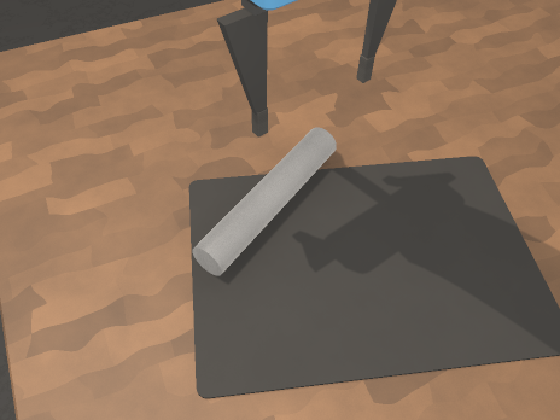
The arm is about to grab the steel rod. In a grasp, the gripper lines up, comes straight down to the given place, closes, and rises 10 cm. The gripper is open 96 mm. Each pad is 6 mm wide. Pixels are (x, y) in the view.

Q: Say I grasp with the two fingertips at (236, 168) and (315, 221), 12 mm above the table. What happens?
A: It's held firmly, and lifts cleanly.
